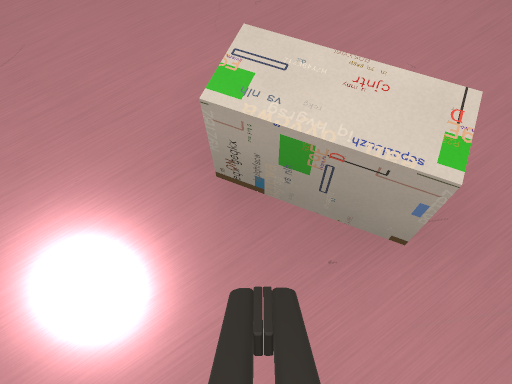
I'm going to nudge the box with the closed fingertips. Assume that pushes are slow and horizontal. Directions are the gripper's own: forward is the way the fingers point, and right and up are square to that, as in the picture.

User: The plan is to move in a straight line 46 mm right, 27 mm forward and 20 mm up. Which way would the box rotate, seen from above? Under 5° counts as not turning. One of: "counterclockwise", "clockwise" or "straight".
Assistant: counterclockwise
